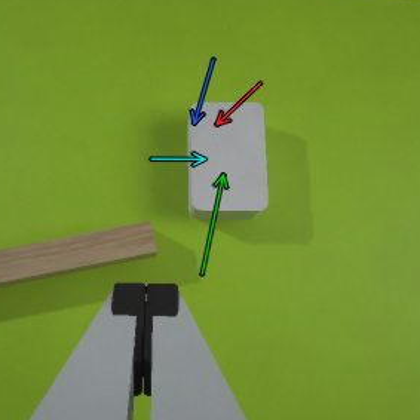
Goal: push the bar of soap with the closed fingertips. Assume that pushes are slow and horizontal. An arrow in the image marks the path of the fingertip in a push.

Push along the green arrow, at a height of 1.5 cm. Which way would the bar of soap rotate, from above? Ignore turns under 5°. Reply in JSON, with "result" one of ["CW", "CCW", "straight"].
{"result": "straight"}

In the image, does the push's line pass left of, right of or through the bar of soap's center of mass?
Through it

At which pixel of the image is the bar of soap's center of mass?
(225, 161)

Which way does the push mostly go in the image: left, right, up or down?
up
